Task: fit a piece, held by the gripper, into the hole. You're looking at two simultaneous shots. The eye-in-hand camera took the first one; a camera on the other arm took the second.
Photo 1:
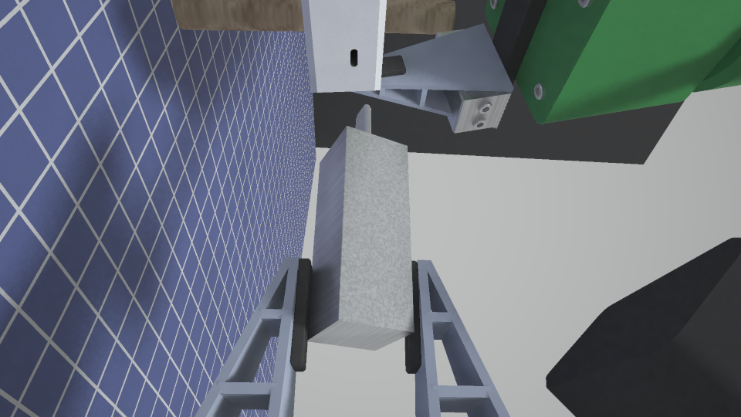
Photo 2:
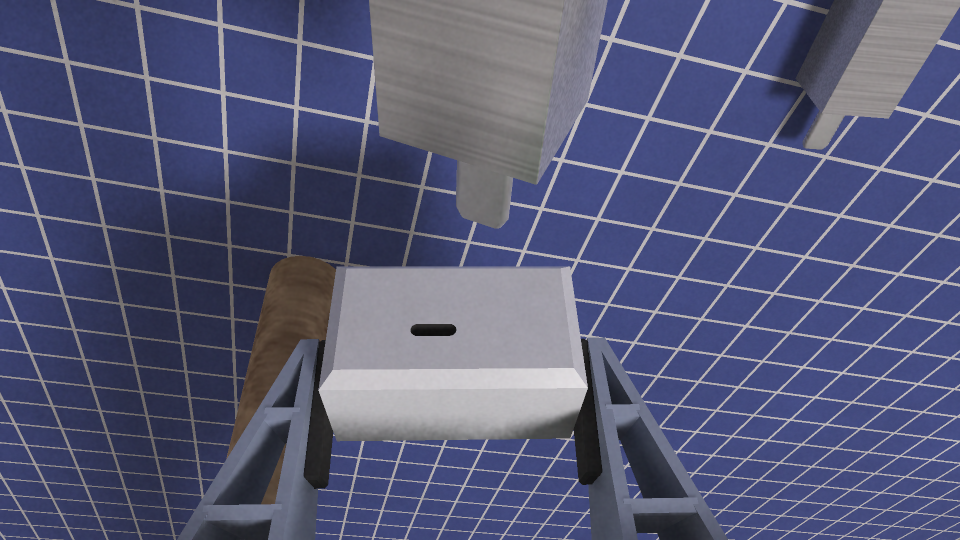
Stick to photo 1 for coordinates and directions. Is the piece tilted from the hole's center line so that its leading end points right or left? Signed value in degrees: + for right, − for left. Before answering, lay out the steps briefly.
Leading end at (363, 110)
50 mm back along its center line: (359, 308)
If it were straight, that would be at (380, 309)
The difference has a component of 21.2 px left
At about 5.13 px/mm, that's 21.2 / 5.13 = 4.1 mm
Its rear end leans asin(4.1 / 50) = 5° that way, so its leading end points right
Final answer: 5
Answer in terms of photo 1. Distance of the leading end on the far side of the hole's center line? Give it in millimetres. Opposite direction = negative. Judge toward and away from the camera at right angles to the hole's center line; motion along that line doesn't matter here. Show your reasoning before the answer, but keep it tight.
Photo 1: leading end at (363, 110), hole at (354, 58)
Photo 2: leading end at (481, 219), hole at (433, 329)
Let g be the gap along the axis, d the offset away from photo 1's camera, and s the offset to the right in photo 1
s ≈ 1.3 mm
In photo 1 it looks 12.4 mm out along the axis: 0.7 g + 0.72 d = 12.4
In photo 2 it looks 5.9 mm across the axis (right is positive): -1.0 d + 0.01 s = 5.9
Solving: g = 23.8 mm, d = -5.9 mm
Final answer: -5.9
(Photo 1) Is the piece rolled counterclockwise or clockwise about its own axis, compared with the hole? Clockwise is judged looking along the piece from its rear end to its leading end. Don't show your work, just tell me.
Clockwise
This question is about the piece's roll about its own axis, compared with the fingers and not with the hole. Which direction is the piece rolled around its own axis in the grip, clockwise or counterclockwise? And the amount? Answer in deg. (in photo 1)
Clockwise, 25°
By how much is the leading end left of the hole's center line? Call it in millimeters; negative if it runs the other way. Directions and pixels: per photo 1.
-1.3
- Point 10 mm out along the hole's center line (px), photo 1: (356, 85)
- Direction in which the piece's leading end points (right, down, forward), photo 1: [0.01, -0.87, 0.50]
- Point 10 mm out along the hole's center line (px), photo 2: (431, 287)
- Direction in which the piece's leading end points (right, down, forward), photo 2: [-0.05, 0.68, 0.73]
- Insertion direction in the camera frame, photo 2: [-0.03, 0.62, 0.78]
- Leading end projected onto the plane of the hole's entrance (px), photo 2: (475, 334)
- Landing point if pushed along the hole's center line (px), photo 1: (357, 41)
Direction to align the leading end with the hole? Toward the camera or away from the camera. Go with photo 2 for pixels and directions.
Away
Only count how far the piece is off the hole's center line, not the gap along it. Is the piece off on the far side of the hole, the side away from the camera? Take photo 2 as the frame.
No
